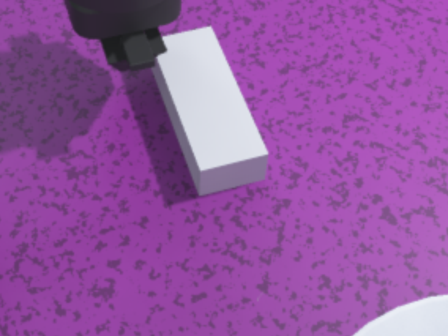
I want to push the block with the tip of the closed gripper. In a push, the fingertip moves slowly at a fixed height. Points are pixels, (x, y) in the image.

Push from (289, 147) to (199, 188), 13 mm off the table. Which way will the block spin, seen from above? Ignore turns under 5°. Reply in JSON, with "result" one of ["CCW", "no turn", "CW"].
{"result": "CW"}
